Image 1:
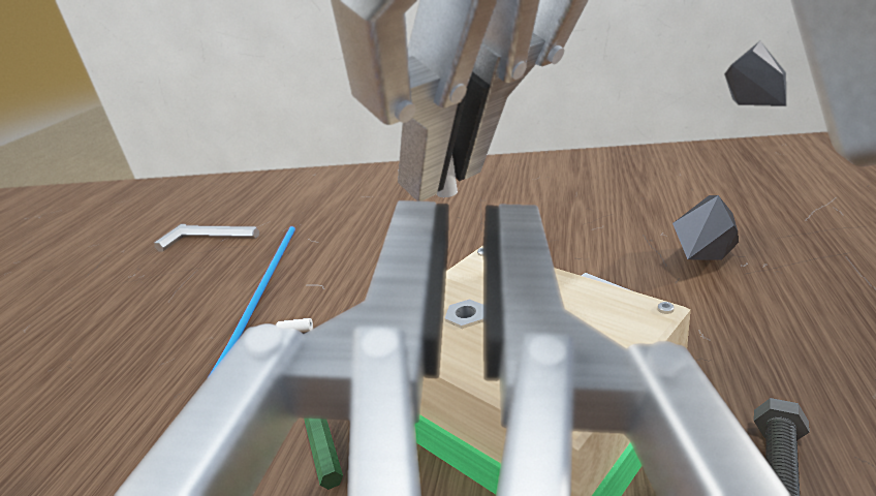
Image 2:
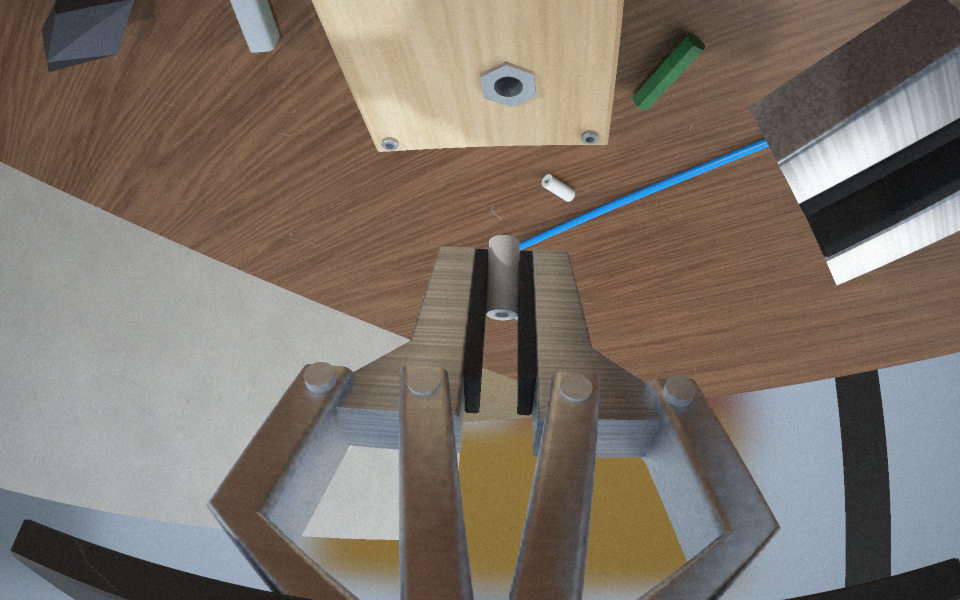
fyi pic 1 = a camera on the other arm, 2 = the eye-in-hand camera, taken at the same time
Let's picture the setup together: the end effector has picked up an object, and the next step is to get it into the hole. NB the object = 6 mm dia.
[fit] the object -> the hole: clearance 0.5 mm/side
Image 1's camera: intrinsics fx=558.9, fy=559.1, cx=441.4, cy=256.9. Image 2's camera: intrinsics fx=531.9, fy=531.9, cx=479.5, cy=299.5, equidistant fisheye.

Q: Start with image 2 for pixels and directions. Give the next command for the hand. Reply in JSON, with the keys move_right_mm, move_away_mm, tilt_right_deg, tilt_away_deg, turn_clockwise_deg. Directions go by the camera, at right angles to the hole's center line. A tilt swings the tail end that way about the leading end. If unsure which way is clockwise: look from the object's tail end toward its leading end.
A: {"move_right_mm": 0.0, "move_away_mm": -0.2, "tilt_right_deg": 0, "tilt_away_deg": 0, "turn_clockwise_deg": 0}

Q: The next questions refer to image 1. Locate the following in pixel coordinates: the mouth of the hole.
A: (465, 311)

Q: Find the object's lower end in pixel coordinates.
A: (447, 193)

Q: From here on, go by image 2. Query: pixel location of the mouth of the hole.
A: (508, 87)

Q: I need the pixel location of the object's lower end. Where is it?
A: (504, 242)

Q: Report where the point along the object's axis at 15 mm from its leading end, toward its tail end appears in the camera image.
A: (501, 313)

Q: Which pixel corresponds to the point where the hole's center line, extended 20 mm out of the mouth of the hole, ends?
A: (506, 151)

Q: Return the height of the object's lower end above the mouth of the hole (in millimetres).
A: 42.6 mm

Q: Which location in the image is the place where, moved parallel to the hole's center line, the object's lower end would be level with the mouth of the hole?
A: (508, 87)

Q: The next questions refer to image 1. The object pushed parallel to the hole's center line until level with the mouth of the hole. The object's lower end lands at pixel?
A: (465, 311)

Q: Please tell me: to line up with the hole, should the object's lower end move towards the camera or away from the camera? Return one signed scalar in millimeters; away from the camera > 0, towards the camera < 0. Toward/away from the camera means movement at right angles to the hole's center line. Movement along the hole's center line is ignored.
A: -0.1
